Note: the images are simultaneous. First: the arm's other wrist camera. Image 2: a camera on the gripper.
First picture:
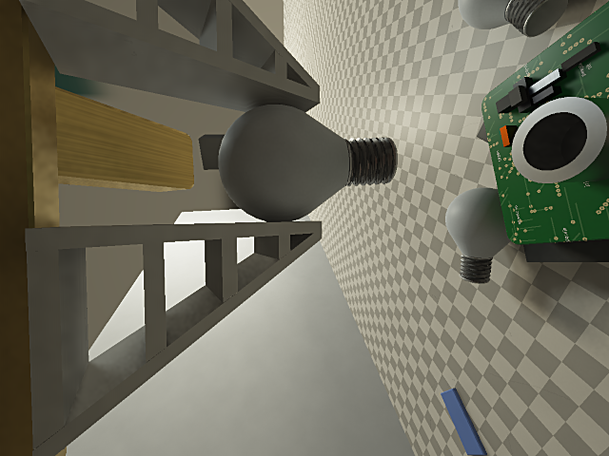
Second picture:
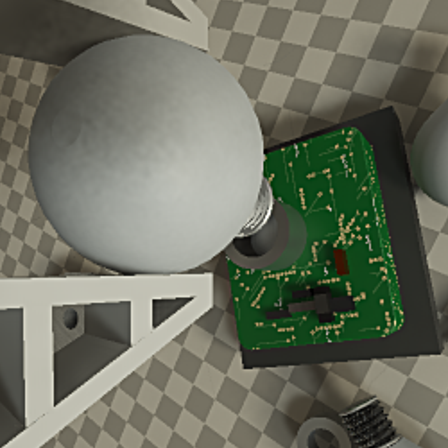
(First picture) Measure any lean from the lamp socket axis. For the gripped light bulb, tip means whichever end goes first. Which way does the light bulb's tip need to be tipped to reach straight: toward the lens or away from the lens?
Away from the lens, by 2°.
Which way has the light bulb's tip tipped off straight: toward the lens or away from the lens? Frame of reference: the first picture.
Toward the lens, by 2°.
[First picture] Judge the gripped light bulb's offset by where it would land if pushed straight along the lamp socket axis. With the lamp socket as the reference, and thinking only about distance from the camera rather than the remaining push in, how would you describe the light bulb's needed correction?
Closer to the camera
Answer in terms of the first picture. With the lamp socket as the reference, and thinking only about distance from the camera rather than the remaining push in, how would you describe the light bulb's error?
Further from the camera than the target
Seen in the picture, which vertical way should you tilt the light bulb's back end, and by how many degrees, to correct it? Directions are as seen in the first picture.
Up, 2°
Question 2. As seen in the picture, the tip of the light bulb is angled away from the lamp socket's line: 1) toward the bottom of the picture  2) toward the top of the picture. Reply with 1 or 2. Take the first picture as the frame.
2
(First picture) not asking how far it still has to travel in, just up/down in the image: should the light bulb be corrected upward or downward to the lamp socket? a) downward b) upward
b
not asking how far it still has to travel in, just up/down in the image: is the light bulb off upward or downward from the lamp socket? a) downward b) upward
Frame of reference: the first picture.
a
